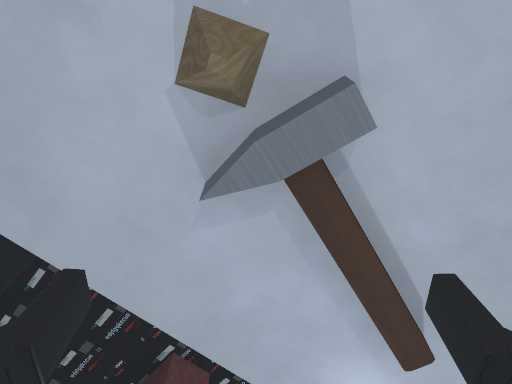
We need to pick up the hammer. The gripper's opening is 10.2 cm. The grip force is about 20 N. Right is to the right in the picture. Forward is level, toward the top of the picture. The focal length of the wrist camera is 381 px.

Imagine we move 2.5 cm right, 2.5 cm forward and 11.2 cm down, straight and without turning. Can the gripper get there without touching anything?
Yes

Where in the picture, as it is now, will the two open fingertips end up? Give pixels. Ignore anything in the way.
[212, 117] and [401, 118]

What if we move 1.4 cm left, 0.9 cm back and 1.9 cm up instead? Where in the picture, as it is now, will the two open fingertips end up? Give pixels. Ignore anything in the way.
[12, 361] and [397, 366]

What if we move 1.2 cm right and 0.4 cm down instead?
[133, 279] and [463, 283]
